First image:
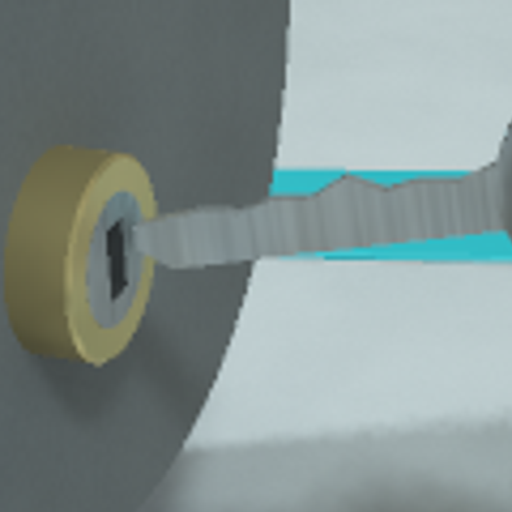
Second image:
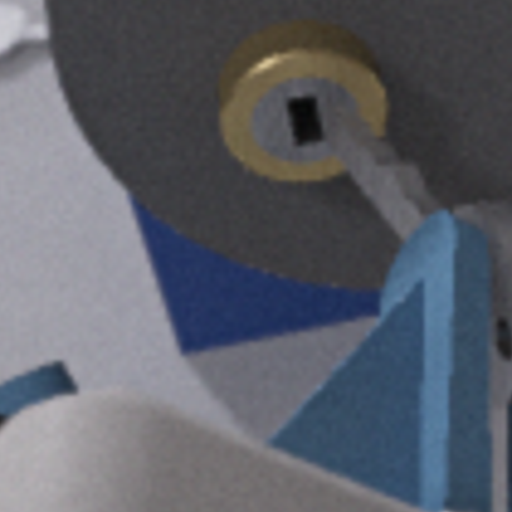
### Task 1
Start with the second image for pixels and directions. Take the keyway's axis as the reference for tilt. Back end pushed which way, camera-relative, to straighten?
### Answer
Away from the camera.
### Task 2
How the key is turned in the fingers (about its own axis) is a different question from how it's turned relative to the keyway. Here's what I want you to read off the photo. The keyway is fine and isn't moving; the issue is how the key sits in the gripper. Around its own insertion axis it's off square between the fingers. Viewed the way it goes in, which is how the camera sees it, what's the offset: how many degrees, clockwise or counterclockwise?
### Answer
30 degrees counterclockwise
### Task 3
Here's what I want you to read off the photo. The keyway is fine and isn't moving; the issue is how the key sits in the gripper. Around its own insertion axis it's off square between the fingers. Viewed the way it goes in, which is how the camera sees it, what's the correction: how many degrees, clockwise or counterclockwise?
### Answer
30 degrees clockwise
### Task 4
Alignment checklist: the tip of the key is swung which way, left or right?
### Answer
left
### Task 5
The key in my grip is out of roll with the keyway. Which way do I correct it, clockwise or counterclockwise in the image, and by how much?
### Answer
Counterclockwise, by 15°.
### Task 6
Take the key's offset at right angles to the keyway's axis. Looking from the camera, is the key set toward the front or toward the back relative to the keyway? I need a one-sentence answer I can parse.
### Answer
It is set toward the front.
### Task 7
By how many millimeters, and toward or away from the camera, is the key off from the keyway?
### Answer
0.9 mm toward the camera.
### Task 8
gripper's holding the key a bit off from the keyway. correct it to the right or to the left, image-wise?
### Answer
to the left
